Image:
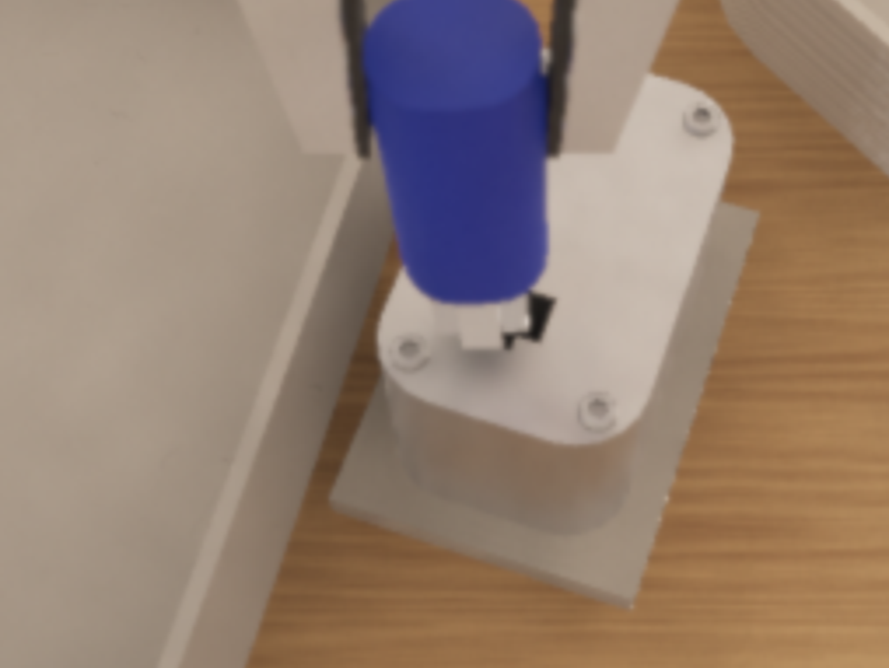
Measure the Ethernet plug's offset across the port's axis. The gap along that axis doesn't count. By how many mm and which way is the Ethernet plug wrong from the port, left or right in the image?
3 mm left
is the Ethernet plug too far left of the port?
yes
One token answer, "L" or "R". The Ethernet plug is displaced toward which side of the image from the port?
L
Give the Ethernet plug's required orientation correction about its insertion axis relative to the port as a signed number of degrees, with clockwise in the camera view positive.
20°
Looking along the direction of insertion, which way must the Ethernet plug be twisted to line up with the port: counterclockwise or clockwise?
clockwise
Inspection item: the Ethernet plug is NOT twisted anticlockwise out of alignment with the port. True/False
False
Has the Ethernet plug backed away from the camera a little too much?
No
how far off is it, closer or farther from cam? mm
closer, 3 mm
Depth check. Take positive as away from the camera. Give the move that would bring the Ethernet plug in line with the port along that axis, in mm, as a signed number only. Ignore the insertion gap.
+3
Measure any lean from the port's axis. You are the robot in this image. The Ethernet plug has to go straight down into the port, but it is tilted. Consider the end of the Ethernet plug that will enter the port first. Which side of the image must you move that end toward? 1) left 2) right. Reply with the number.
1
